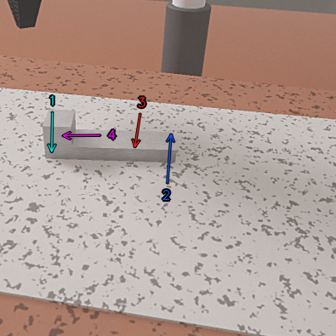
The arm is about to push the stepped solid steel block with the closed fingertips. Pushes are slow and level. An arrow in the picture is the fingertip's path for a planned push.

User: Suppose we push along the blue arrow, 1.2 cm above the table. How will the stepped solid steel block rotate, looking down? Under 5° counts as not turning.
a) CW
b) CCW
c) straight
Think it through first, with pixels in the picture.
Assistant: The push goes from (167, 182) to (171, 134).
In the picture, it goes mostly up.
The center of mass is at (99, 141).
The push's line passes right of the center of mass.
Pushing up, right of the center of mass, turns it counterclockwise.
Answer: b
